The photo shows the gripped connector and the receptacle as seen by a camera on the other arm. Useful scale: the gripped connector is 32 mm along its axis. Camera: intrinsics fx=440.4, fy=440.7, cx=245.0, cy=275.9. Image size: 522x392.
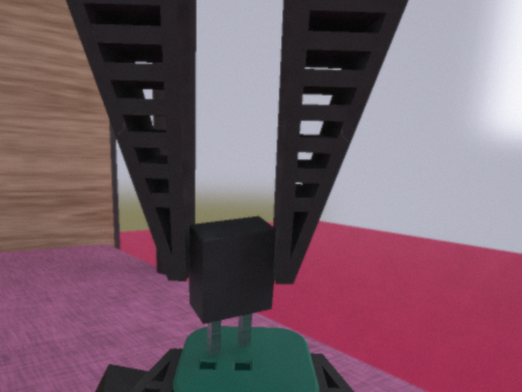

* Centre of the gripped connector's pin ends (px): x=229, y=347
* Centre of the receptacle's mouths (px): x=225, y=364
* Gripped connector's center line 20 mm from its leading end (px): x=231, y=275
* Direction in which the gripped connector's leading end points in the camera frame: [-0.04, 0.88, 0.47]
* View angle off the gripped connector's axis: 53°

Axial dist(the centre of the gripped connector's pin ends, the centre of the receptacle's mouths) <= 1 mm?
Yes
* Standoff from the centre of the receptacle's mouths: 0.6 mm
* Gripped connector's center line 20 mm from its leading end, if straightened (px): x=230, y=270
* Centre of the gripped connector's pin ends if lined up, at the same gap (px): x=225, y=362
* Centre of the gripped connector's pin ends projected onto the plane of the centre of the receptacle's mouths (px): x=229, y=349

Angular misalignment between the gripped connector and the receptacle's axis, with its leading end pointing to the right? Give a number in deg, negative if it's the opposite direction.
-1

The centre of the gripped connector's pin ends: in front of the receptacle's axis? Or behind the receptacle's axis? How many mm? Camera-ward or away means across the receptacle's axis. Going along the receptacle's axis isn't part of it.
7.0 mm behind

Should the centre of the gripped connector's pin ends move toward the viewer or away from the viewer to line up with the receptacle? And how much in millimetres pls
7.0 mm toward

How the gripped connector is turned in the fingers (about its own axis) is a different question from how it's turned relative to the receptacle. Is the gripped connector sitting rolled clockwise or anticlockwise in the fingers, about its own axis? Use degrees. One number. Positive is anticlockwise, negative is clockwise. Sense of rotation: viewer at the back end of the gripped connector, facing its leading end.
+26

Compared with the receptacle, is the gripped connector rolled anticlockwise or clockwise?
Anticlockwise

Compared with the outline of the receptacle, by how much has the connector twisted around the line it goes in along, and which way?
Anticlockwise, 26°.

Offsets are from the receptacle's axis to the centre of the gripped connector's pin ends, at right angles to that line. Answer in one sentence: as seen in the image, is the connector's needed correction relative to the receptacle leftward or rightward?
Its needed correction is leftward.

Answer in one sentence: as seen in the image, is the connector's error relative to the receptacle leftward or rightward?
Its error is rightward.

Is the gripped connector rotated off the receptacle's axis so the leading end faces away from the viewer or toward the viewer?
Away
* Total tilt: 9°
